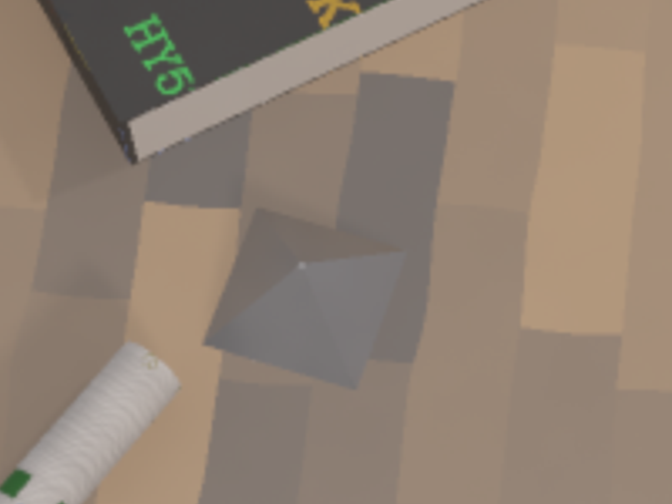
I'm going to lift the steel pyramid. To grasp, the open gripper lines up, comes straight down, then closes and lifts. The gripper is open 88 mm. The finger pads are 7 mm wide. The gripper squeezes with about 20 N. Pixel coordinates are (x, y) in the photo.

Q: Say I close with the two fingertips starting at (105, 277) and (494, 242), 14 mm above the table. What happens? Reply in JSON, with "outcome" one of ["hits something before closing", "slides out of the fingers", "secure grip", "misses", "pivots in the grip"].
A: {"outcome": "slides out of the fingers"}
